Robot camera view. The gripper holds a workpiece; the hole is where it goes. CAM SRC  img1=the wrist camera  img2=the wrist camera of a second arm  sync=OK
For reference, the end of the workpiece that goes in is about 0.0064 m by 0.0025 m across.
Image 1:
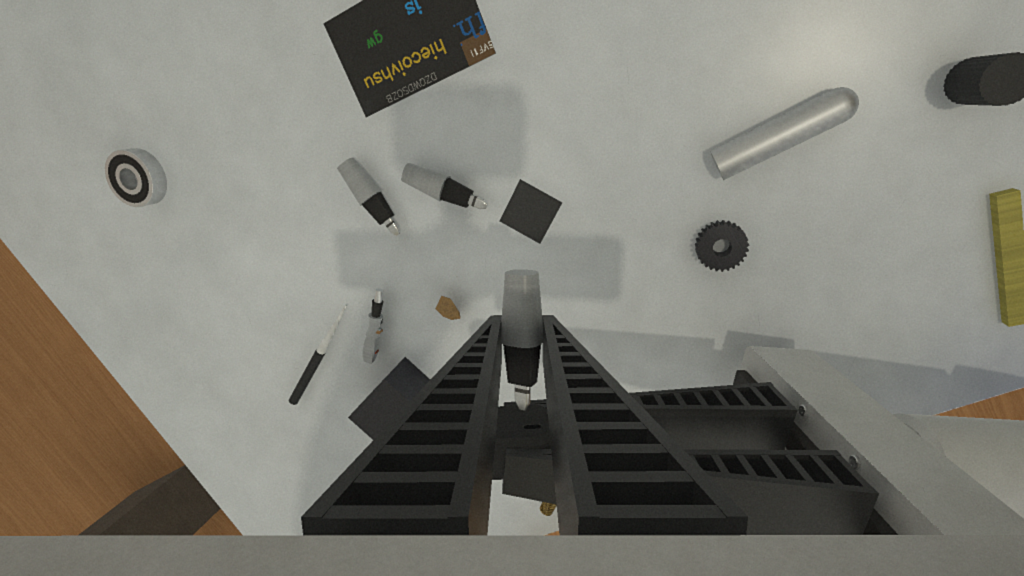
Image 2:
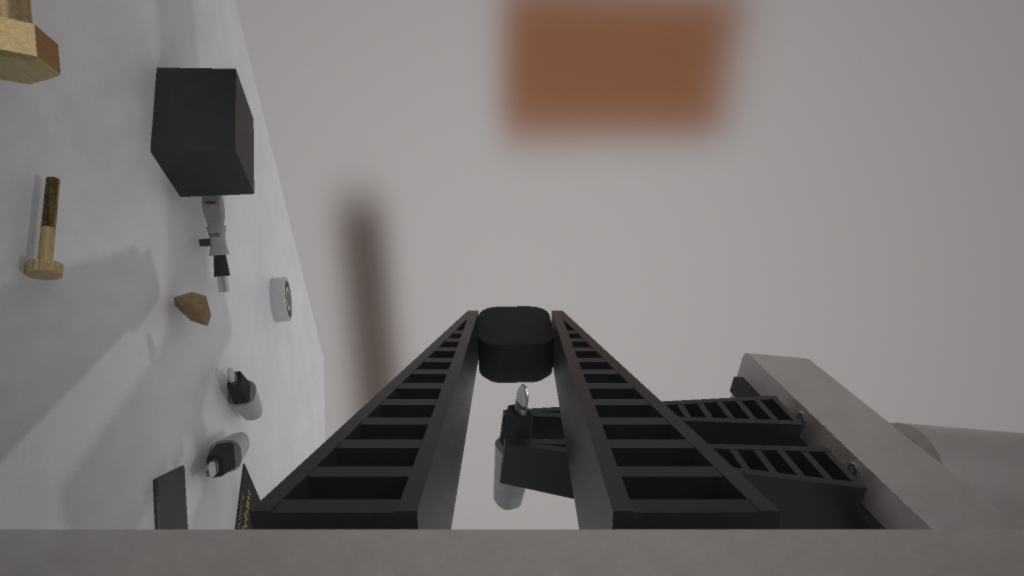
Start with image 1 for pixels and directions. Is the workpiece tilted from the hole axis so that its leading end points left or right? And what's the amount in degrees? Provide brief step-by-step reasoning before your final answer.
Leading end at (522, 409)
50 mm back along its center line: (521, 277)
If it were straight, that would be at (512, 282)
The difference has a component of 9.4 px right
At about 2.9 px/mm, that's 9.4 / 2.9 = 3.2 mm
Its rear end leans asin(3.2 / 50) = 4° that way, so its leading end points left
=> 4° left
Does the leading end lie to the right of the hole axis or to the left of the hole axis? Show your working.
Leading end at (522, 409), hole at (532, 426)
Gap along the axis ≈ 7.0 mm
Pushed straight in, it lands at (523, 425)
Its miss has a component of 8.3 px left
Scale that way ≈ 2.66 px/mm
Offset = 8.3 / 2.66 = 3.1 mm
=> Left
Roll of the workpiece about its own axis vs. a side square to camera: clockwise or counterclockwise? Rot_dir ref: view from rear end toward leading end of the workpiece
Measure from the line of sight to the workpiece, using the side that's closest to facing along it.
Clockwise
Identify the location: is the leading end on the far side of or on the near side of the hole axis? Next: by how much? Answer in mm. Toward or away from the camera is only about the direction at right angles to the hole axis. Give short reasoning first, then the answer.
Image 1: leading end at (522, 409), hole at (532, 426)
Image 2: leading end at (524, 385), hole at (527, 374)
Let g be the gap along the axis, d the offset away from image 1's camera, and s the offset to the right in image 1
s ≈ -3.1 mm
In image 1 it looks 6.3 mm out along the axis: 0.82 g + 0.57 d + 0.01 s = 6.3
In image 2 it looks -1.2 mm across the axis (right is positive): -1.0 d + 0.05 s = -1.2
Solving: g = 7.0 mm, d = 1.0 mm
=> 1.0 mm to the far side
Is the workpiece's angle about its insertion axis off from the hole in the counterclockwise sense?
No.
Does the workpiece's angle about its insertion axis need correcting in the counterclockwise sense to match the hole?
Yes.
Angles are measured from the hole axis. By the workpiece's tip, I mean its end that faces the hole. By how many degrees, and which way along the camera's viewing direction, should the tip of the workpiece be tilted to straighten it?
7° away from the camera
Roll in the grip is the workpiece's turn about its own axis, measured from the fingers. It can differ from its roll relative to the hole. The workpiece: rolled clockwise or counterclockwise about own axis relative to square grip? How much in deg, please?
27° clockwise
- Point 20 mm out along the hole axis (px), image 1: (528, 379)
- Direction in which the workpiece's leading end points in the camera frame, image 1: [0.01, 0.97, 0.23]
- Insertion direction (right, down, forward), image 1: [0.07, 0.94, 0.34]
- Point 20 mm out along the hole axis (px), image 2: (526, 420)
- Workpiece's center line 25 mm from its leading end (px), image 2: (515, 442)
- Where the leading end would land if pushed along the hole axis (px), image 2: (524, 369)
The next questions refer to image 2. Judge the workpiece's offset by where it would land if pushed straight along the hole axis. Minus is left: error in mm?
-1.2 mm
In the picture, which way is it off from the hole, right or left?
left
